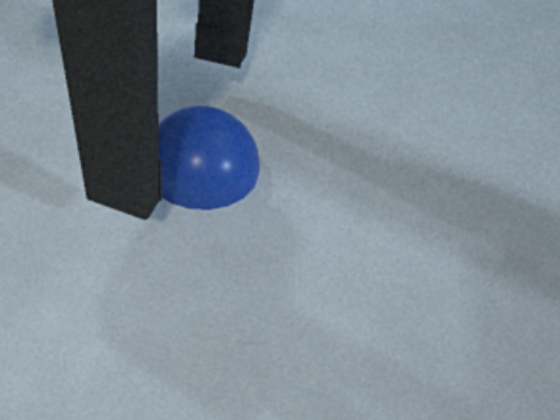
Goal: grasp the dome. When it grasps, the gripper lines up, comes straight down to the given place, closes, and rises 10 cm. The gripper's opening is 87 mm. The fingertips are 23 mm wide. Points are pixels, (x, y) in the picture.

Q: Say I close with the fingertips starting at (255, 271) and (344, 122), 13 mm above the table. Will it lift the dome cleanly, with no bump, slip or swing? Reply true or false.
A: false
